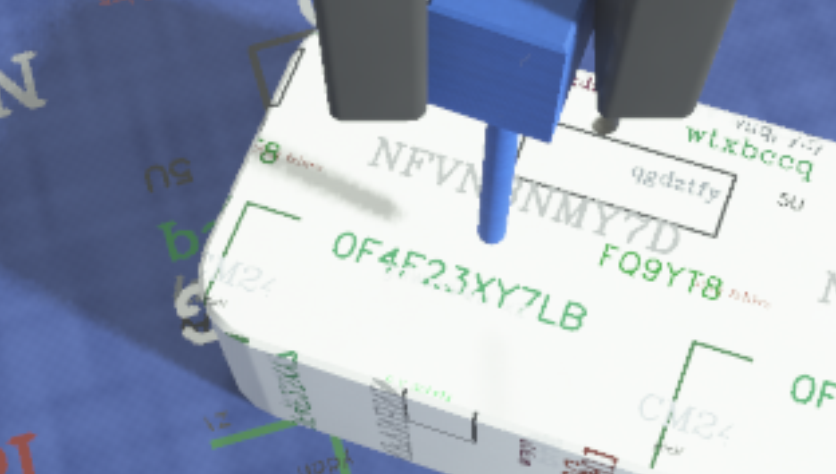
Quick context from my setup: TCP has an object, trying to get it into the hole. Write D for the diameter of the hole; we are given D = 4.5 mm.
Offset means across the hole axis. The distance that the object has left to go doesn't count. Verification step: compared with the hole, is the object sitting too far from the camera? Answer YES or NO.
NO

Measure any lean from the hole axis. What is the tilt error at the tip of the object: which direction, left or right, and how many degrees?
Left, 3°

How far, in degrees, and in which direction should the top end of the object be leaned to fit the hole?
3° to the left

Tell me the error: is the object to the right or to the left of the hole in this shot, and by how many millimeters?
To the left, 15.1 millimeters

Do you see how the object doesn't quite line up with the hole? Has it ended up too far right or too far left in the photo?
It's ended up too far left.

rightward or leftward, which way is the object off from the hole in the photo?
leftward

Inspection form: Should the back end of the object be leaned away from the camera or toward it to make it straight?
The back end should be leaned 6° away from the camera.
